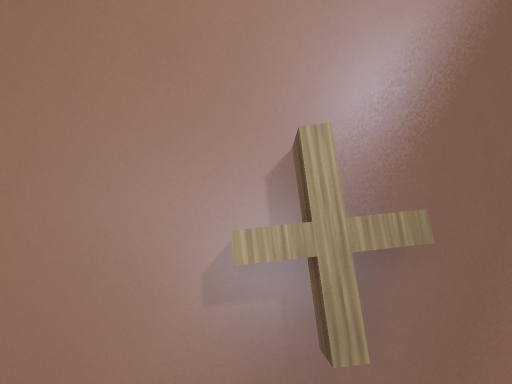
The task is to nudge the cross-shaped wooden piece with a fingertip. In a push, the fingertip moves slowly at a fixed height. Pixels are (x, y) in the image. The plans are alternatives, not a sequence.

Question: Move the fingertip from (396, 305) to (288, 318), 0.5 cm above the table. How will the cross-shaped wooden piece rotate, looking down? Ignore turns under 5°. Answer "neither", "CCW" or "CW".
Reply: CW

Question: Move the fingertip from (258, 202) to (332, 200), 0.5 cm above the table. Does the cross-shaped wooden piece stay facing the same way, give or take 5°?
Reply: No.

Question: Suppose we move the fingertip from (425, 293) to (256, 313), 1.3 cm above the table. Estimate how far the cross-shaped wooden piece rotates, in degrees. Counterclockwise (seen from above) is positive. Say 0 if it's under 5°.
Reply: -49
